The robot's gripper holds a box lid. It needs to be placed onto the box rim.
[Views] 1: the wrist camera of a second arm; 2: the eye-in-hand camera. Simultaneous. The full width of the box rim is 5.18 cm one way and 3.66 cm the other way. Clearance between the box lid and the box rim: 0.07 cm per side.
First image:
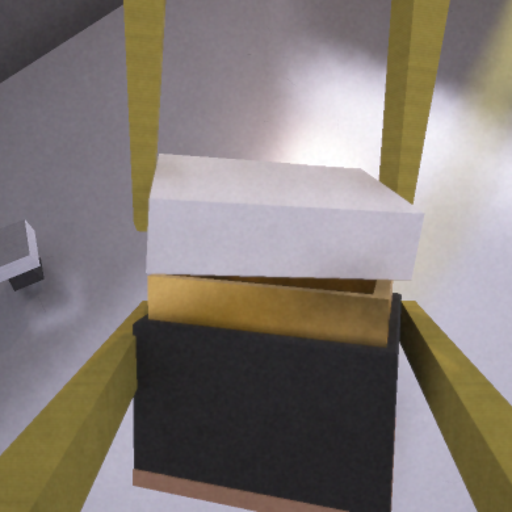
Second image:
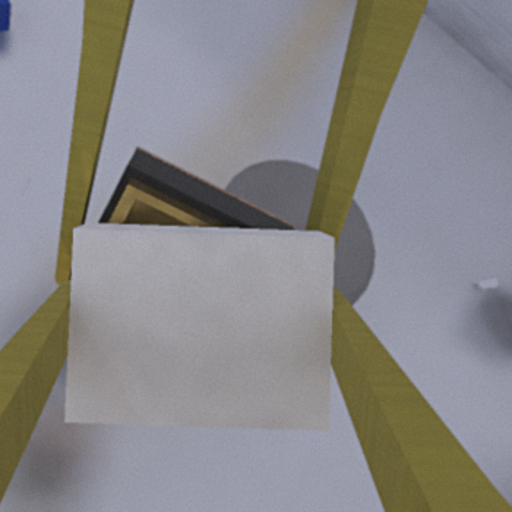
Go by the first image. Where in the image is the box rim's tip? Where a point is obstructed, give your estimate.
(282, 266)
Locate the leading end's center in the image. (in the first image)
(269, 241)
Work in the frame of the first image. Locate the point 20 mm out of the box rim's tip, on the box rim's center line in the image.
(284, 183)
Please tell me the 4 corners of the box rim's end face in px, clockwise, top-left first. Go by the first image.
(147, 275), (210, 243), (394, 258), (388, 299)
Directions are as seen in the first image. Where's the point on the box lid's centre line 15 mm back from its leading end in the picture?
(276, 181)
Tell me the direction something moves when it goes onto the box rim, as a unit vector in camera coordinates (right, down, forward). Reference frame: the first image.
[-0.02, 0.99, 0.11]
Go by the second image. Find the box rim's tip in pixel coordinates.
(189, 295)
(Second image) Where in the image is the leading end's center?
(201, 312)
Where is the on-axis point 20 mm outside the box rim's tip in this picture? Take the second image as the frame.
(191, 331)
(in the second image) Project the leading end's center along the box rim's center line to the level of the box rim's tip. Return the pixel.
(200, 302)
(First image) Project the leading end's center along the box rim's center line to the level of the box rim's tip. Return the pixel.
(269, 264)
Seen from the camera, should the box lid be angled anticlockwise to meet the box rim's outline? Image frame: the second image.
No
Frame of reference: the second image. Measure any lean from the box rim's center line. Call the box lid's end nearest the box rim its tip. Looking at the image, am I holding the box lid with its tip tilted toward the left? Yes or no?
No
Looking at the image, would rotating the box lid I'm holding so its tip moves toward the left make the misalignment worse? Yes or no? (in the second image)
No
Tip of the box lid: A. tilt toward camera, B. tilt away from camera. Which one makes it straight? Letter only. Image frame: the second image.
A
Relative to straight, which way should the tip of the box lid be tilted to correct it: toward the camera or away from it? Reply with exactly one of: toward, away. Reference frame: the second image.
toward
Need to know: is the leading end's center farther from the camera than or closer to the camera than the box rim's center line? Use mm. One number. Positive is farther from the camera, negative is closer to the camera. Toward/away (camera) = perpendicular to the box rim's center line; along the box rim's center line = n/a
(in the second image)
+2
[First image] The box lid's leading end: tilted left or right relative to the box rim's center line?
left
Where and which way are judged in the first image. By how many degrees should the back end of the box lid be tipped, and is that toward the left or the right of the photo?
5°, toward the left.
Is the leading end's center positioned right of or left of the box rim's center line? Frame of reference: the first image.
left
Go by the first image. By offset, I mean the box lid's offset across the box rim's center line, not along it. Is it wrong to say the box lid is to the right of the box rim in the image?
Yes
